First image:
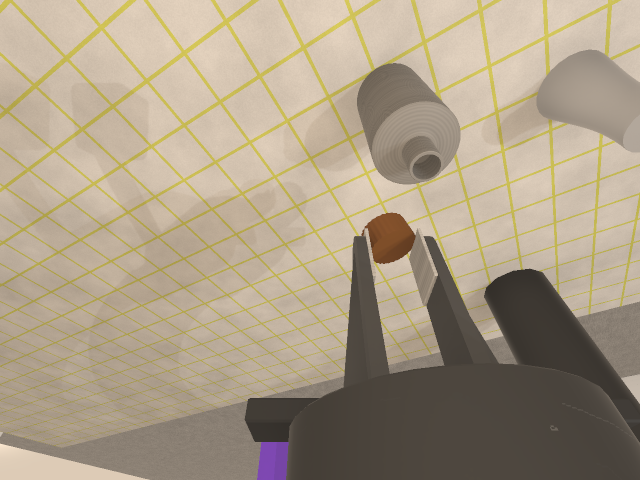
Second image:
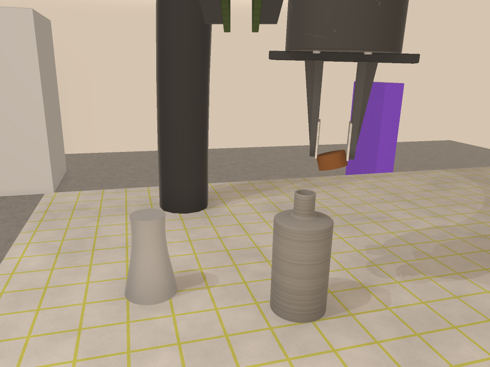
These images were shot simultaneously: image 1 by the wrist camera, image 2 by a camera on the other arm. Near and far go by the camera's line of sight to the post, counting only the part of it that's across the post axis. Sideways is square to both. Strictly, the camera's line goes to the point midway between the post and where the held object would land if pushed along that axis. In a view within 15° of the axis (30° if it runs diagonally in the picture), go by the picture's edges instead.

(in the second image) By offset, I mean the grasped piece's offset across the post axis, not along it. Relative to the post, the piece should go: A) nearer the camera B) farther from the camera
A
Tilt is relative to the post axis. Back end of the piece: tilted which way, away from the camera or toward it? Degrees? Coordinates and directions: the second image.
Away from the camera, 5°
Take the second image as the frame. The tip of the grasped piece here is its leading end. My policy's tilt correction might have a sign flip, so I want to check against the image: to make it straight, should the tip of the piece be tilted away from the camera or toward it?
The tip should be tilted away from the camera.
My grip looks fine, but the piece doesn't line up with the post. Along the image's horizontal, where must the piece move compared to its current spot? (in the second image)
To the left of it.
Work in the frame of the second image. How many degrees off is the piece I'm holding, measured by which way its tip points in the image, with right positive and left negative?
15°
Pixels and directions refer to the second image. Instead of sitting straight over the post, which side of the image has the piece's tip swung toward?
Right
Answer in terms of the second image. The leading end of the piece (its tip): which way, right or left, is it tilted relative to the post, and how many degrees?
Right, 15°
